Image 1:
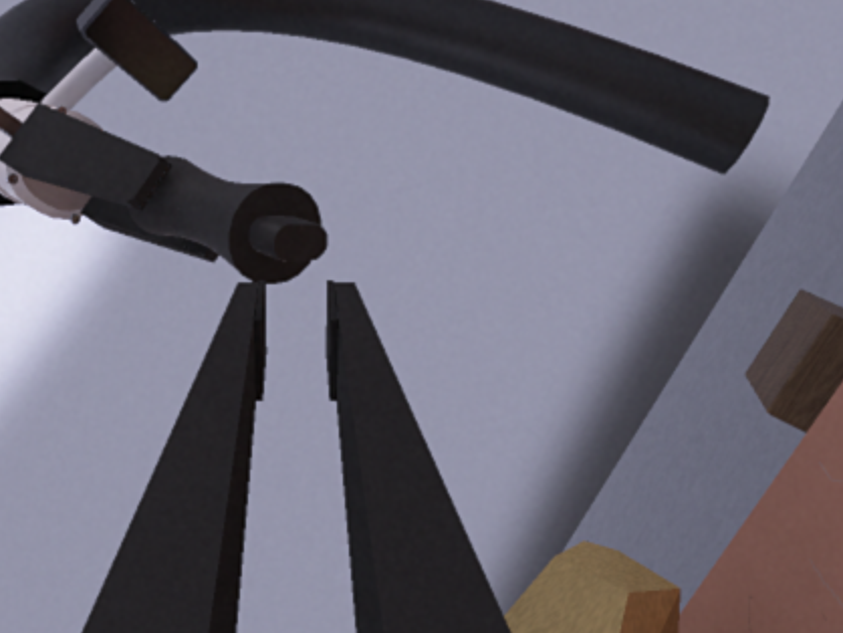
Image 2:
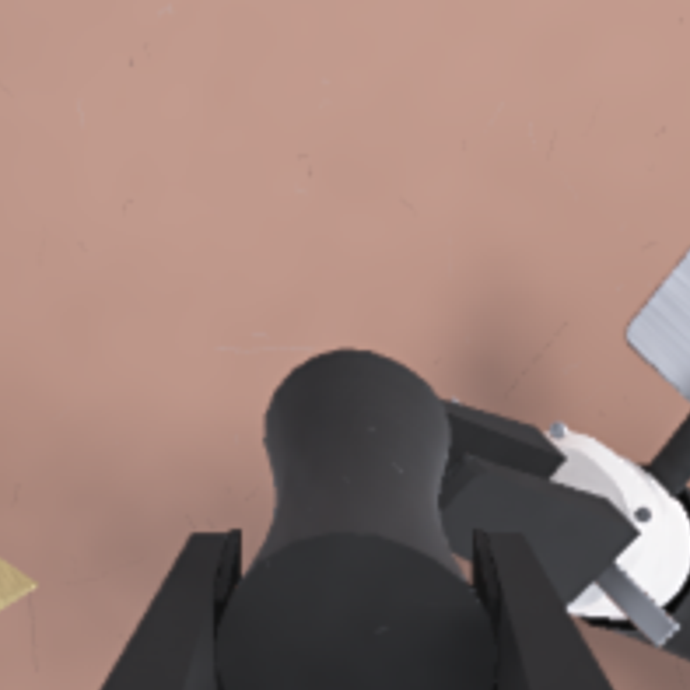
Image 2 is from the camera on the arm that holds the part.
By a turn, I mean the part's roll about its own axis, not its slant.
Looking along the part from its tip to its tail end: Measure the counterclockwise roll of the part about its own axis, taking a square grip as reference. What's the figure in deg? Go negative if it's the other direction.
30
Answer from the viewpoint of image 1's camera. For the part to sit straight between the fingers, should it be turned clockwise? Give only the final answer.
yes
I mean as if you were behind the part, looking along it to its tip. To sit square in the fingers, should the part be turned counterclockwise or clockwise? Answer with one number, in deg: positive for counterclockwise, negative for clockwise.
30
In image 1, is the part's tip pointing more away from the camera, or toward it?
toward
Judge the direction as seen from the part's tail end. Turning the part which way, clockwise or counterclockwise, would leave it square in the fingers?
counterclockwise
